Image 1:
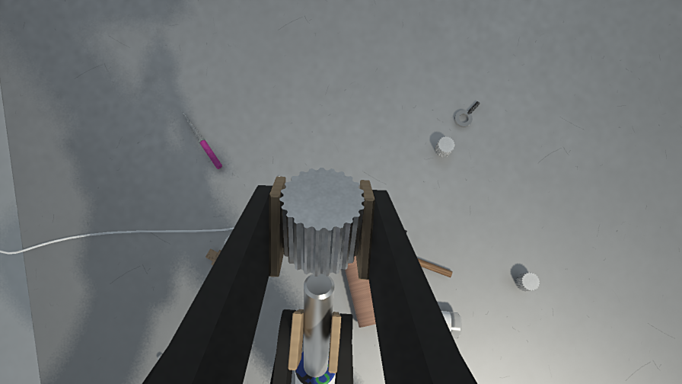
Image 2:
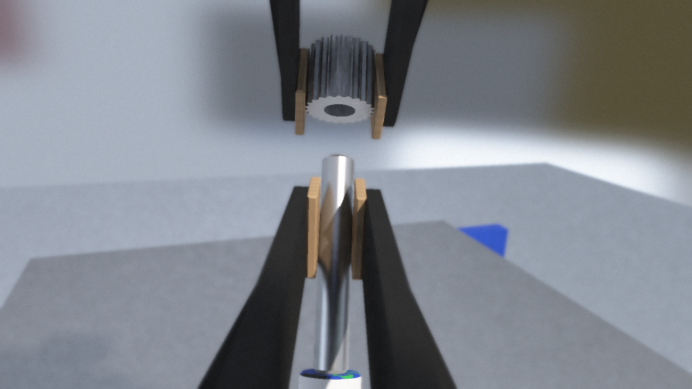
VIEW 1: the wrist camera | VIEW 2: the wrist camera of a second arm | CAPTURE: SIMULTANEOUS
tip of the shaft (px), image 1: (319, 284)
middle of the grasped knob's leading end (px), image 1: (320, 244)
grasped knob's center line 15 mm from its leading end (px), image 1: (322, 203)
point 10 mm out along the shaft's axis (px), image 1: (320, 262)
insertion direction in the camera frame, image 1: [-0.06, 0.69, 0.72]
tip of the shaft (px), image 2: (338, 158)
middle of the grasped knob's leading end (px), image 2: (339, 110)
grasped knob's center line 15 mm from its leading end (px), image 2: (341, 59)
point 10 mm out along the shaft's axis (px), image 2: (339, 121)
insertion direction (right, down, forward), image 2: [-0.03, 0.97, -0.22]
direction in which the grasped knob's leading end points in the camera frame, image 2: [-0.03, 0.97, -0.22]
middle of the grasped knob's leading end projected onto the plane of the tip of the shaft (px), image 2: (337, 161)
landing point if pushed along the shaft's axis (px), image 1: (319, 276)
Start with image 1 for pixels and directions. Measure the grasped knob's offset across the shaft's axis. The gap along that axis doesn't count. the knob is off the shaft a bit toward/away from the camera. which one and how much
away, 2 mm
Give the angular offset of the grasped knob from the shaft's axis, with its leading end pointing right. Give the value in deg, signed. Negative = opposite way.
0
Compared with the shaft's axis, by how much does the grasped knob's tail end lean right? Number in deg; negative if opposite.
0
